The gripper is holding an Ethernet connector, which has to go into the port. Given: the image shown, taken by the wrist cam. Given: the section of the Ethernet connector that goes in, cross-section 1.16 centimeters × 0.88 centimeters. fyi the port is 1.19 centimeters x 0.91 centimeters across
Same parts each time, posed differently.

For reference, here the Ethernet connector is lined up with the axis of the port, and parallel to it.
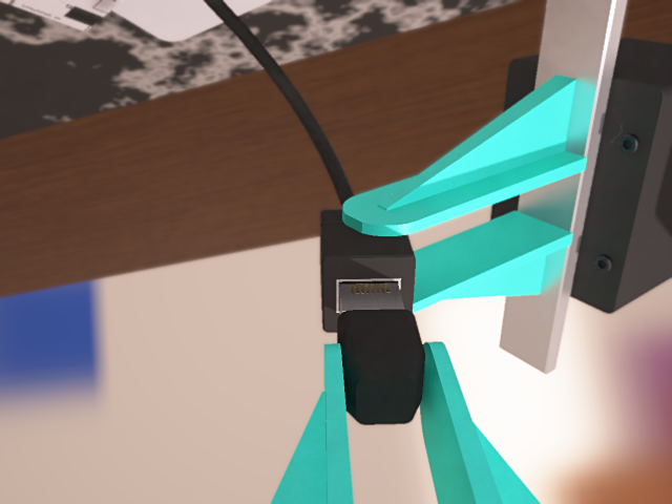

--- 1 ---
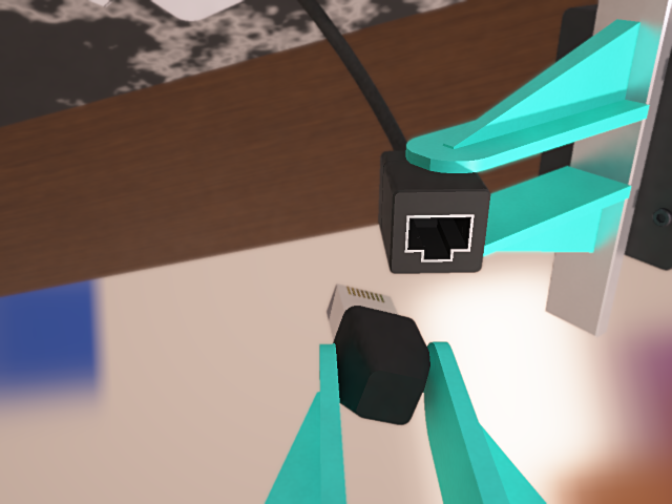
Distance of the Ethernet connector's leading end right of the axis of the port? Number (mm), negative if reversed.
-18.8
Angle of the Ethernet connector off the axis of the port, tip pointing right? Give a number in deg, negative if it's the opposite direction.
-6
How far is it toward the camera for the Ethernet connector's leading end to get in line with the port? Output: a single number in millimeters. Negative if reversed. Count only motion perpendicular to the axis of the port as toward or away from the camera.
10.3
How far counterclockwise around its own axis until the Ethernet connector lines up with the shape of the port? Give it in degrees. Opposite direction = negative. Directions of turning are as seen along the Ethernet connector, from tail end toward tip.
18
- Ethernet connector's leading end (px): [358, 303]
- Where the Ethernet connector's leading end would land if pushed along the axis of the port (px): [357, 301]

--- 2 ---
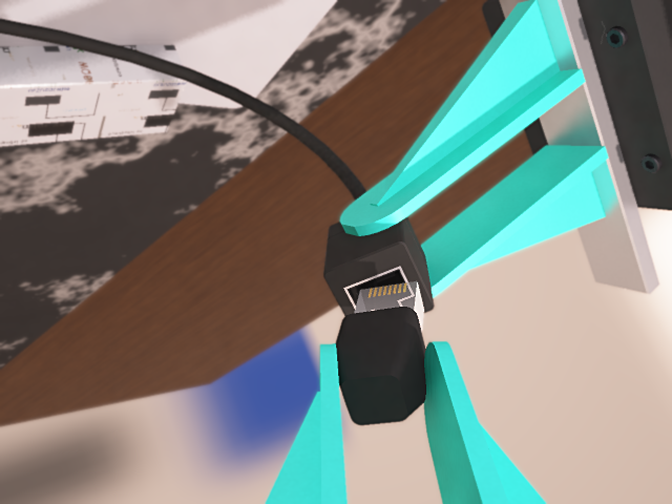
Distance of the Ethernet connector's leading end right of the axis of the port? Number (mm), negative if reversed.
2.6
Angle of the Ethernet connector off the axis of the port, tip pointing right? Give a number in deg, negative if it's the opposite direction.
7
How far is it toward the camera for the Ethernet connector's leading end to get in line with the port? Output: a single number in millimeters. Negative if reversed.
-1.7
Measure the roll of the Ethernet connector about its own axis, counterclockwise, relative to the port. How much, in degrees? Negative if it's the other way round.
-10
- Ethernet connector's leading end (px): [392, 299]
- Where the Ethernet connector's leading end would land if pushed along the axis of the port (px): [391, 284]

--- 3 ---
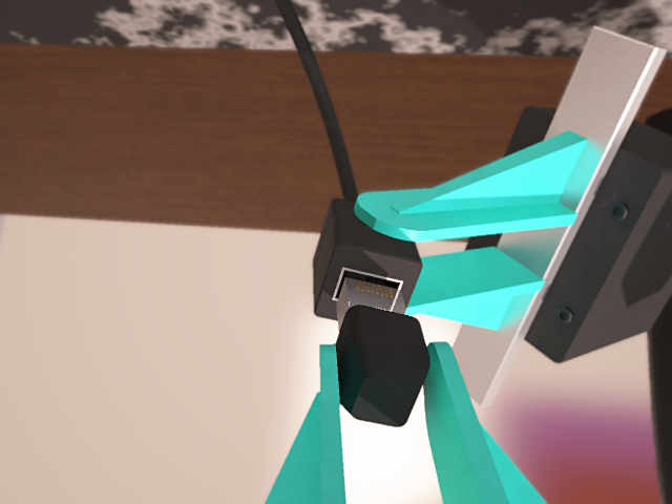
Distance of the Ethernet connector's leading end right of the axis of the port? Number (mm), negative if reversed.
0.0
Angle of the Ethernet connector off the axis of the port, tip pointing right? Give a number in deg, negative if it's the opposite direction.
0
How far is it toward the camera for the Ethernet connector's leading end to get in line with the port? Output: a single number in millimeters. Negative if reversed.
0.0
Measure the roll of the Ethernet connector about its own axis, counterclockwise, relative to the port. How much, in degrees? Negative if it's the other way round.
0
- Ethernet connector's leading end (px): [368, 296]
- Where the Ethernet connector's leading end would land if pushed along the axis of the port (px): [367, 290]

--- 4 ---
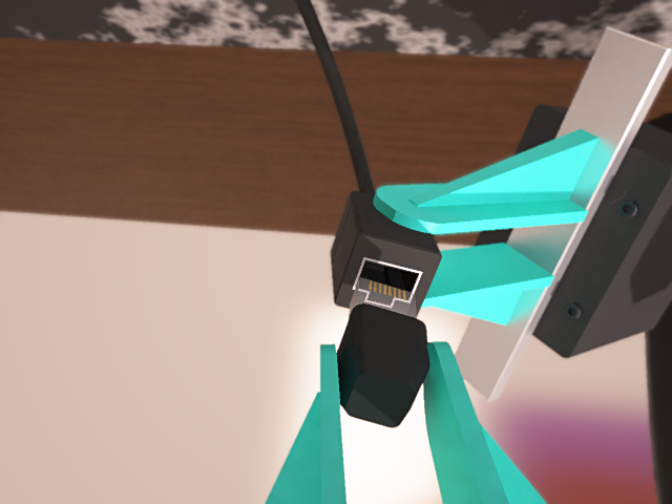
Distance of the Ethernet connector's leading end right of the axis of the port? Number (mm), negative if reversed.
-1.8
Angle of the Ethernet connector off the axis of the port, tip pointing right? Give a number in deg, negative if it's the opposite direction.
6
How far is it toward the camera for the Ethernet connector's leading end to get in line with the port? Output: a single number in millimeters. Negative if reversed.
0.3
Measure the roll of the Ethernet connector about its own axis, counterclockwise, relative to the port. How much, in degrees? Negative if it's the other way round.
0
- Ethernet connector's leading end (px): [382, 298]
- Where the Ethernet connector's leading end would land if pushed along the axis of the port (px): [379, 283]
